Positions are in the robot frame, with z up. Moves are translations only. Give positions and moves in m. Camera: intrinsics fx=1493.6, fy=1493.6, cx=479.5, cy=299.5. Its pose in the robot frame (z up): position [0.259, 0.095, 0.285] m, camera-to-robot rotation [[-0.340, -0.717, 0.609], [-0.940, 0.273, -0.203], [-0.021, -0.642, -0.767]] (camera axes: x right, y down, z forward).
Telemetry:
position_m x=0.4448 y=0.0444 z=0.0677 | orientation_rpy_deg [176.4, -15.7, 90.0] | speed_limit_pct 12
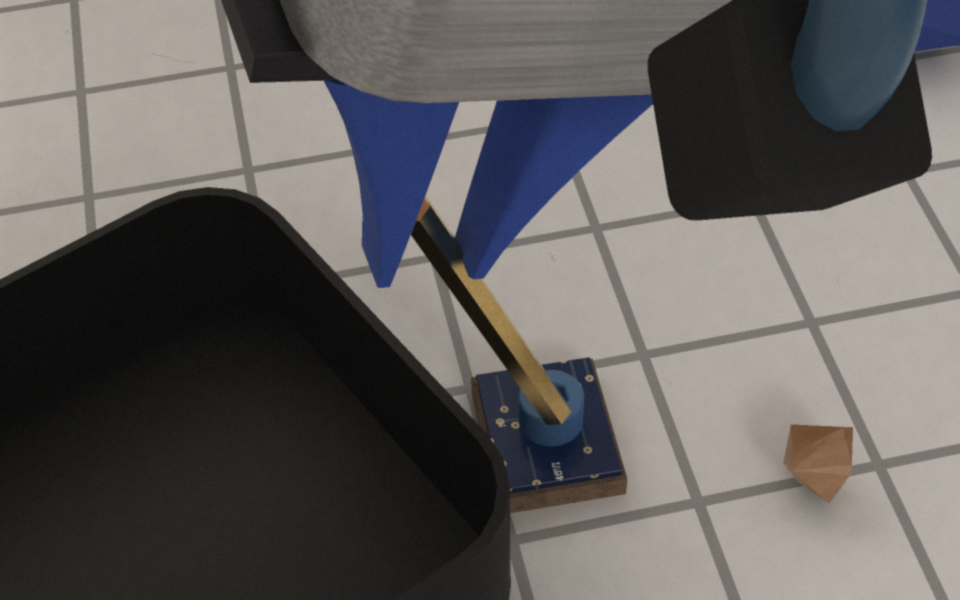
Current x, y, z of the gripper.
x=0.4448 y=0.0444 z=0.0677

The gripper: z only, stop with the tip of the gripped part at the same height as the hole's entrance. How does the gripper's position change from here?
x=0.0000 y=0.0000 z=-0.0029

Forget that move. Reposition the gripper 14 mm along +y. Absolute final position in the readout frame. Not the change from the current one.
x=0.4448 y=0.0584 z=0.0677

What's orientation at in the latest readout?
[176.4, -15.7, 90.0]
